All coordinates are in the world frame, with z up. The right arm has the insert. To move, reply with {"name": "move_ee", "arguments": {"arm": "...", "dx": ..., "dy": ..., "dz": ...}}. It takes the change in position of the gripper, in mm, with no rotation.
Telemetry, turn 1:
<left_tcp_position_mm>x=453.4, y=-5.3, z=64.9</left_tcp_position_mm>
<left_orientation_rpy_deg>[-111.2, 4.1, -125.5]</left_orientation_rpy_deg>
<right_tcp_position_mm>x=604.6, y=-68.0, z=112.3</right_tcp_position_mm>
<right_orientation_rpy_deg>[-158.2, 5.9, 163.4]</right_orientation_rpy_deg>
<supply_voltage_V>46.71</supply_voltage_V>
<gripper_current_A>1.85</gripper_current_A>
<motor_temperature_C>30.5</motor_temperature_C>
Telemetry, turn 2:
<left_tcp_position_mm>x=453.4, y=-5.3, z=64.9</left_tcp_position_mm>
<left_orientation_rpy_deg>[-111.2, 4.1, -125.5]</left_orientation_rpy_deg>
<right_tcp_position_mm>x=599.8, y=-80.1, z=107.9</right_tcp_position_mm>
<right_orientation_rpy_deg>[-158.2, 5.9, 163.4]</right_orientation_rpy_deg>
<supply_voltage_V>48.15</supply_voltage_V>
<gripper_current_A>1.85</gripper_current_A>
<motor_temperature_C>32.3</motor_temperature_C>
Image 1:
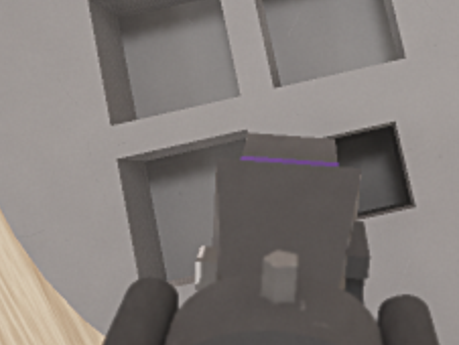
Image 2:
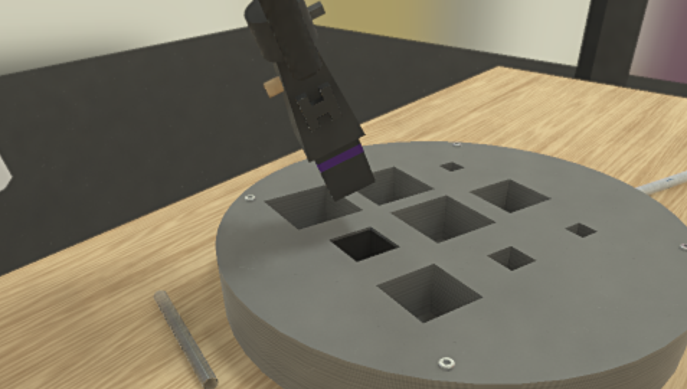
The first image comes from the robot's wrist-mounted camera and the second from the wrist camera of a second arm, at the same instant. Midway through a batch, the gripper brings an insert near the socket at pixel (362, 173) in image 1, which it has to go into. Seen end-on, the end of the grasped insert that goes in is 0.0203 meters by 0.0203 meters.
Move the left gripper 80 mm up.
{"name": "move_ee", "arguments": {"arm": "left", "dx": 0.0, "dy": 0.0, "dz": 80.0}}

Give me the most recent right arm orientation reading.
[-158.2, 5.9, 163.4]
